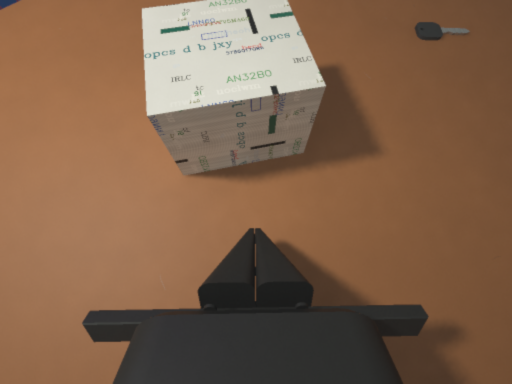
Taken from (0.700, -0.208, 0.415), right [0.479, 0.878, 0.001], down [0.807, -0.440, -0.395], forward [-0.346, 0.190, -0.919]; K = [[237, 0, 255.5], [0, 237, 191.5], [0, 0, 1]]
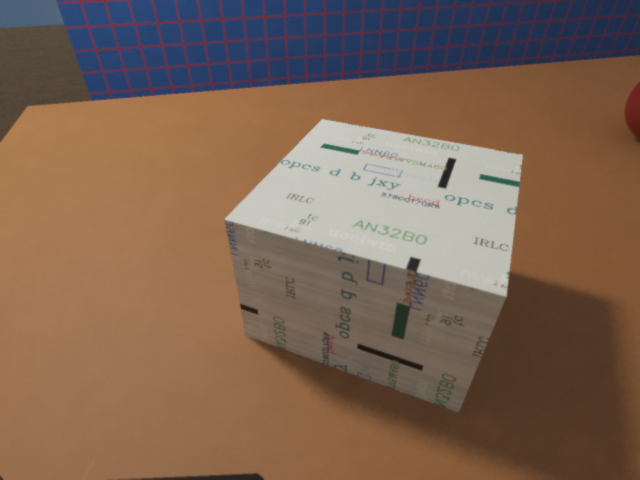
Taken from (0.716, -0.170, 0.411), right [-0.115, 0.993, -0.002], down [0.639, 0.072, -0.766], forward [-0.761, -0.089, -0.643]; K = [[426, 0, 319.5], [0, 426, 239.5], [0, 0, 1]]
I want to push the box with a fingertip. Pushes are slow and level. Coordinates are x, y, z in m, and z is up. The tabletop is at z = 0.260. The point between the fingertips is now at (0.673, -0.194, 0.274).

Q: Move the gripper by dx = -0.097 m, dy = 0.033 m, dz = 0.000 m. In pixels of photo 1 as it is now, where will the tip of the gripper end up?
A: (232, 106)

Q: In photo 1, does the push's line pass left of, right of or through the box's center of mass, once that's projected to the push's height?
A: Through it

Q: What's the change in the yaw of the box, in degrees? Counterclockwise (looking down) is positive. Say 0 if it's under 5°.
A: 0

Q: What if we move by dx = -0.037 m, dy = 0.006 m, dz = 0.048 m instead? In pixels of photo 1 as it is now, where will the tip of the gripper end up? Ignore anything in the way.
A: (228, 140)
